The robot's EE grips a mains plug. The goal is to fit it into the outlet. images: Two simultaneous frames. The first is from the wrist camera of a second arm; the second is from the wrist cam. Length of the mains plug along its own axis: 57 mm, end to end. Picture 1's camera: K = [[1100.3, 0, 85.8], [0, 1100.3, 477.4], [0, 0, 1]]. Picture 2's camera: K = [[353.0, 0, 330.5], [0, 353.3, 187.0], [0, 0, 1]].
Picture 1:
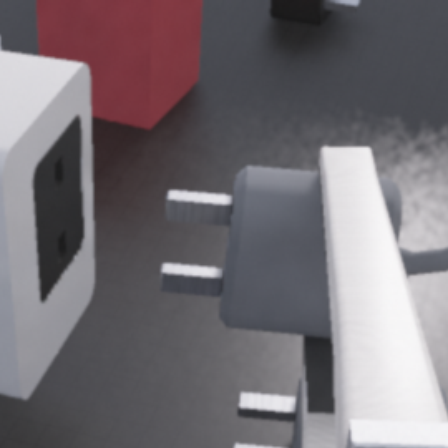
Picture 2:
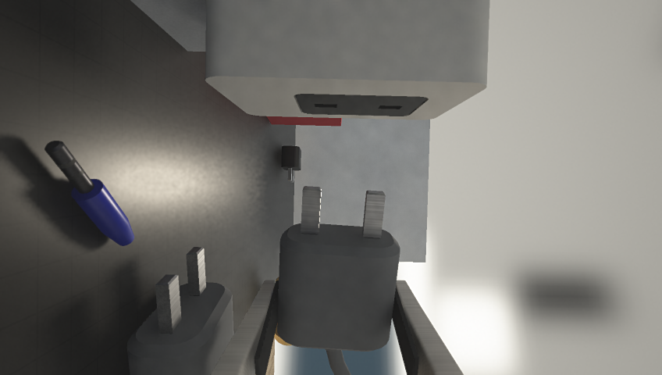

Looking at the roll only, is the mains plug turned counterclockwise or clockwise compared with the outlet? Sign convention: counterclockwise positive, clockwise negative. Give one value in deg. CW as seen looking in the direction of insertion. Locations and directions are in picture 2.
0
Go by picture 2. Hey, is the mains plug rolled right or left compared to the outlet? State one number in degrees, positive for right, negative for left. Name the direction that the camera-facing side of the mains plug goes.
0
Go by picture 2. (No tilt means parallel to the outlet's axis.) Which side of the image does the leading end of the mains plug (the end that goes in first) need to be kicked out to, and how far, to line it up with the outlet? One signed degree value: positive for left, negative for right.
3°
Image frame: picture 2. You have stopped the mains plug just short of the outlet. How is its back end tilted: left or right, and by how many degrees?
Left, 3°
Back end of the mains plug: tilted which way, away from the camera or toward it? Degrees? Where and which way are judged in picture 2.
Away from the camera, 13°
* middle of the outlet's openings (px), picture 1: (60, 210)
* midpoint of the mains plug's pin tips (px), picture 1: (163, 242)
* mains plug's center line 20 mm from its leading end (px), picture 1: (240, 249)
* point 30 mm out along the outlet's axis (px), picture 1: (168, 230)
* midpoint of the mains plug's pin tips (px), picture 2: (344, 189)
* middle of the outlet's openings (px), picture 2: (357, 106)
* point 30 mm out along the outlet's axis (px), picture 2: (355, 194)
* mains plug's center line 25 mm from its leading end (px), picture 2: (338, 256)
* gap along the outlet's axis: 2.86 cm
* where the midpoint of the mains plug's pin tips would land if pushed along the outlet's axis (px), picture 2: (346, 106)
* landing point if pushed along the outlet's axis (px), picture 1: (61, 223)
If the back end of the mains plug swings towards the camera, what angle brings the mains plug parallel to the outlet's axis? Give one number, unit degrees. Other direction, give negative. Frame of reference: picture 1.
+12
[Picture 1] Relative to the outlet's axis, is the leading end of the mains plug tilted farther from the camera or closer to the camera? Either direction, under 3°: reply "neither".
closer
